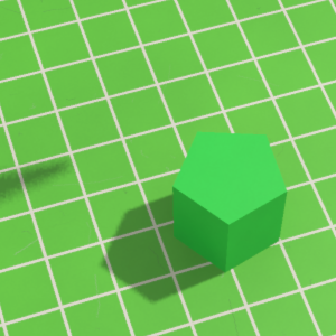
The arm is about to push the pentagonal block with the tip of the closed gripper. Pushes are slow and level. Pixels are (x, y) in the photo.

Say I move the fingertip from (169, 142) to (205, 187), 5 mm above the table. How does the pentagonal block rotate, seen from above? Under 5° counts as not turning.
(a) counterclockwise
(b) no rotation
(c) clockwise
b
